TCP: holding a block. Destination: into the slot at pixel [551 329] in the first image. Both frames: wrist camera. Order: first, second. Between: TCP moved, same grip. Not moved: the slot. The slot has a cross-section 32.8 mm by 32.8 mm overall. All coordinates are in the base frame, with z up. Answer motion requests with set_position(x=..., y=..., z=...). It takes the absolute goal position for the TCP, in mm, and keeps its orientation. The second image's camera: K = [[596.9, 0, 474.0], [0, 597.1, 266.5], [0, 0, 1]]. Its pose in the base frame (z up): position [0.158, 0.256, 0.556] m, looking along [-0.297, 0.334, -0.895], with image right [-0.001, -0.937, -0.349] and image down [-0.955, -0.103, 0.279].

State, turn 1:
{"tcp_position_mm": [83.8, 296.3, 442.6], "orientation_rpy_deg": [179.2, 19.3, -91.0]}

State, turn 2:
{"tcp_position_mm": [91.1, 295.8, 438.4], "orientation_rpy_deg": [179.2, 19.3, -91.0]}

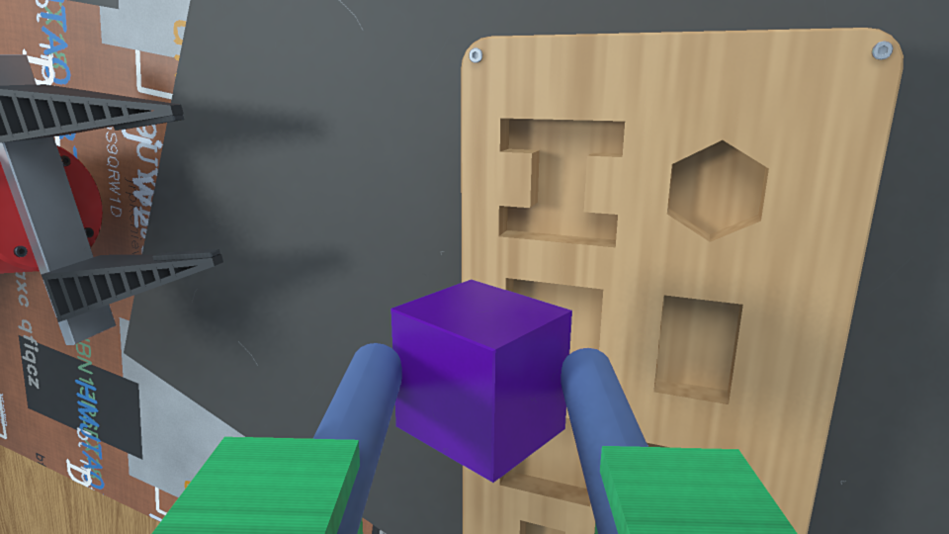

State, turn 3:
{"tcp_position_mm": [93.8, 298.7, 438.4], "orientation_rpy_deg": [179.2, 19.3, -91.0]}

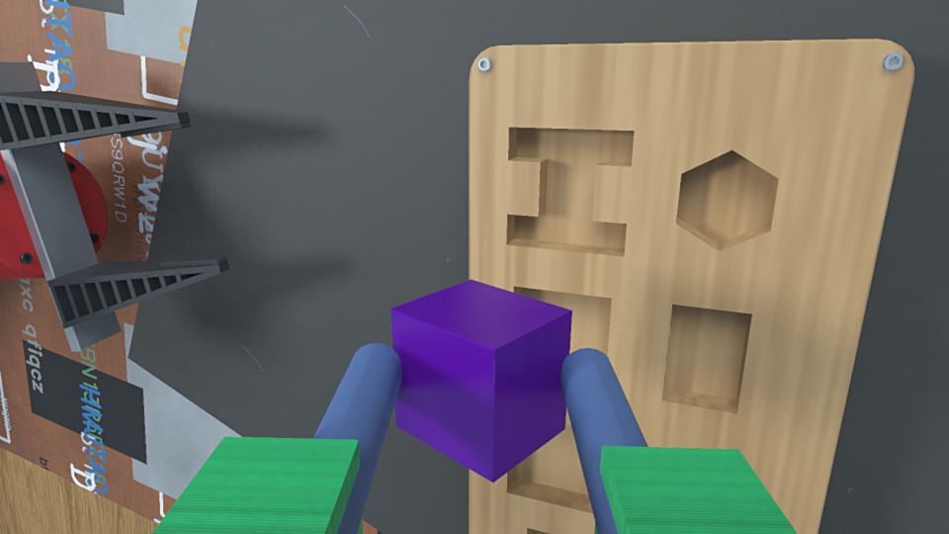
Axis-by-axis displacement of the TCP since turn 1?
[10.0, 2.4, -4.2]

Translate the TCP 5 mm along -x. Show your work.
Now at [93.8, 298.7, 438.4]
Move by [-5.0, 0.0, 0.0]
x: 93.8 - 5.0 = 88.8
y: 298.7 + 0.0 = 298.7
z: 438.4 + 0.0 = 438.4
Answer: set_position(x=88.8, y=298.7, z=438.4)
